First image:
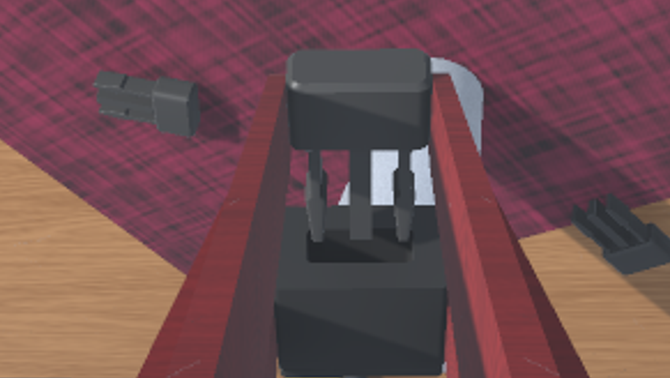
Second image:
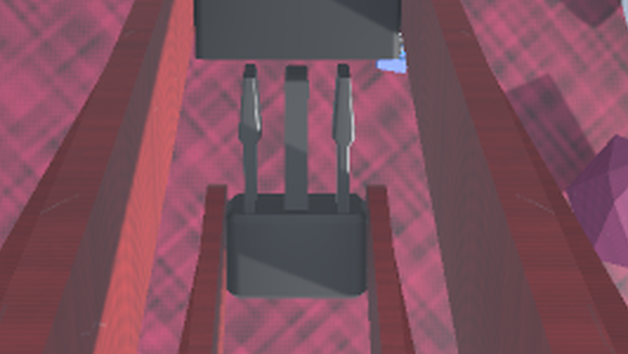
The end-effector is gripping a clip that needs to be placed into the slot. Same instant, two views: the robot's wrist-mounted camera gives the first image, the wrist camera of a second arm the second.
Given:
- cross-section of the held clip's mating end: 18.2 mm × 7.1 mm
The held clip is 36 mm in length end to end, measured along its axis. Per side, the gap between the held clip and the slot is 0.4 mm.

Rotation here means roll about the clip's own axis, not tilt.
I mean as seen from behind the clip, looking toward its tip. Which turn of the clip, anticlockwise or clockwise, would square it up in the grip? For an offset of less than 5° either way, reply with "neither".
neither
